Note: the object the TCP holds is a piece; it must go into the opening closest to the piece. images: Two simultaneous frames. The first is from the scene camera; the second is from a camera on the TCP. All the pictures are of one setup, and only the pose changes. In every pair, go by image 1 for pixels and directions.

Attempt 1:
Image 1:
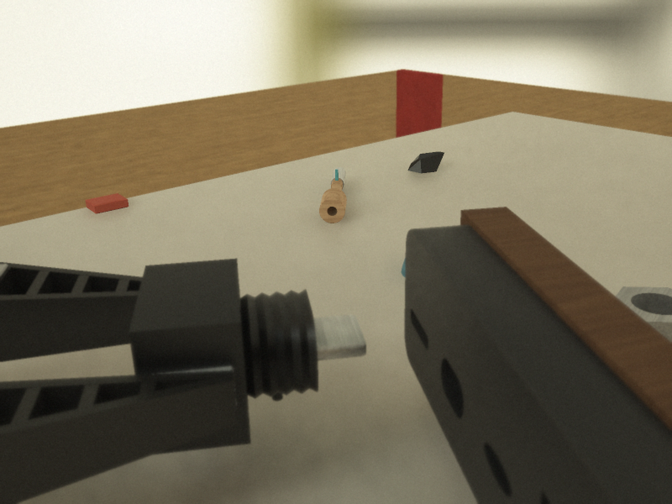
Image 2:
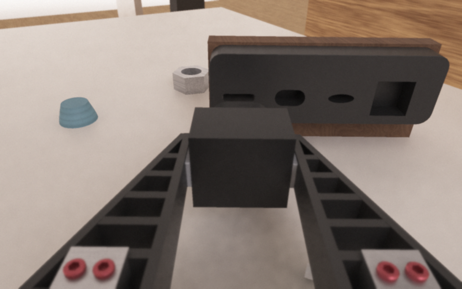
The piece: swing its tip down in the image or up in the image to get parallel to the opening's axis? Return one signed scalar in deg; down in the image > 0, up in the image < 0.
0
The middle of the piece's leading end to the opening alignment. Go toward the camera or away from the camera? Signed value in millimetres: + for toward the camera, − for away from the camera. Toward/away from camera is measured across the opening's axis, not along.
-0.1
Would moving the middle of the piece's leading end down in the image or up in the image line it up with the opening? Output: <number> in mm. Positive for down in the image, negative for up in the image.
0.1
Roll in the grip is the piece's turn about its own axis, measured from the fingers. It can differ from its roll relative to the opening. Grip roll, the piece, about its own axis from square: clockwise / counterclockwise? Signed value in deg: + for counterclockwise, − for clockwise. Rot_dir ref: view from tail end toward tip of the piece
0
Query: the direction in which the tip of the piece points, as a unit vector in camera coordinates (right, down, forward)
[0.99, -0.08, 0.13]

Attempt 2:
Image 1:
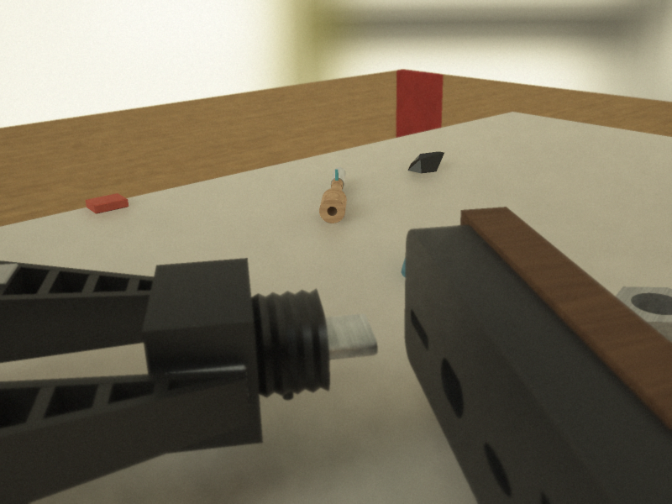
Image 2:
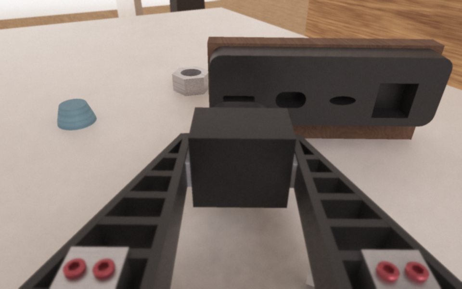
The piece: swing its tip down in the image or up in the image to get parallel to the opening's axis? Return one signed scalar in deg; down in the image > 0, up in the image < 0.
0
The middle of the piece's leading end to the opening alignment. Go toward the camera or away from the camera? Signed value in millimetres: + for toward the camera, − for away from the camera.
0.0
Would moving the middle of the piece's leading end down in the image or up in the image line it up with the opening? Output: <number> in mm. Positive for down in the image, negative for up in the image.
0.0
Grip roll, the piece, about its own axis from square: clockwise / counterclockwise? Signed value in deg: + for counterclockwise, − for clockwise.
0
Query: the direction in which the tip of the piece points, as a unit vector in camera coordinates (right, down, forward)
[0.99, -0.08, 0.13]
